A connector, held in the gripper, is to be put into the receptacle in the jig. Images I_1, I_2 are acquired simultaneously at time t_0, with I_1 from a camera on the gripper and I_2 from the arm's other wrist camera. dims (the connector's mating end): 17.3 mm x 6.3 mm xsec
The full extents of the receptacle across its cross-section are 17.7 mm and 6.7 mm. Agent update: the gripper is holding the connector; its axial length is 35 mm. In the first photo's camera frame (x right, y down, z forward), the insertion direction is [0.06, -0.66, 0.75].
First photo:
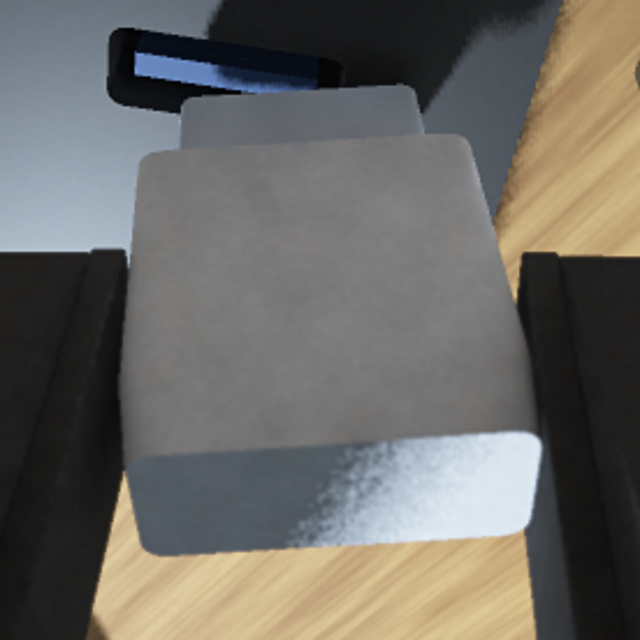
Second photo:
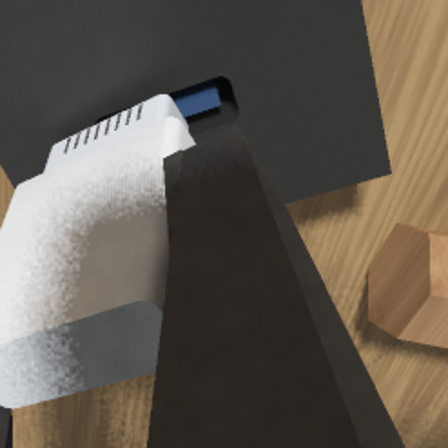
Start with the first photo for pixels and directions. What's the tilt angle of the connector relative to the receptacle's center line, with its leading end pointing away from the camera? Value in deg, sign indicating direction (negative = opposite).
0
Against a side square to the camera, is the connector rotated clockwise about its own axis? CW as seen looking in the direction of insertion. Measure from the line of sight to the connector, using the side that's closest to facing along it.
yes
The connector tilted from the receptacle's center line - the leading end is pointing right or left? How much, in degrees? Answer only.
left, 7 deg
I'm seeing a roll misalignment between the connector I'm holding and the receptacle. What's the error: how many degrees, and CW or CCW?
10° CCW
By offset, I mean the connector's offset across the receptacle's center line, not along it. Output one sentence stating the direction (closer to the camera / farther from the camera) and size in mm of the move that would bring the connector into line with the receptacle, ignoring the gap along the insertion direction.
Move it 1 mm closer to the camera.
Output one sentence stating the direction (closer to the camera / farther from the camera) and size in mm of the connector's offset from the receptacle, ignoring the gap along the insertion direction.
The connector is 1 mm farther from the camera.
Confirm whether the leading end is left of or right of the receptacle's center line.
right
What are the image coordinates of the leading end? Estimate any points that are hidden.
(299, 125)
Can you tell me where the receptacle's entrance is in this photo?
(224, 82)
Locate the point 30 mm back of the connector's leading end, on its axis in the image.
(327, 423)
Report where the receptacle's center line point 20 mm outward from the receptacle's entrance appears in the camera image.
(189, 244)
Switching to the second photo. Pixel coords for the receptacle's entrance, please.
(166, 119)
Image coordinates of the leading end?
(118, 138)
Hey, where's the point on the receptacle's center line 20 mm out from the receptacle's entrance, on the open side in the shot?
(173, 217)
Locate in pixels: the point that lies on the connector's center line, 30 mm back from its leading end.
(79, 316)
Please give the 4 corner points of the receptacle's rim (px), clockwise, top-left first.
(91, 120), (227, 73), (242, 119), (110, 161)
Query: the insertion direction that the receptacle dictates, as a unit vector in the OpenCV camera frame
[0.06, -0.64, 0.76]
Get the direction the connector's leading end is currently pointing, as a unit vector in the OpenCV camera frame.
[0.17, -0.66, 0.73]
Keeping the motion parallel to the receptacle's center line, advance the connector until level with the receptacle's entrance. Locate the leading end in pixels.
(118, 127)
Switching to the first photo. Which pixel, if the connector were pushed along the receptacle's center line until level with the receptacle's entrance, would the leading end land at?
(301, 107)
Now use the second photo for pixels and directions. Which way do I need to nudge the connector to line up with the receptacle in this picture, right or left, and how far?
Right, 6 mm
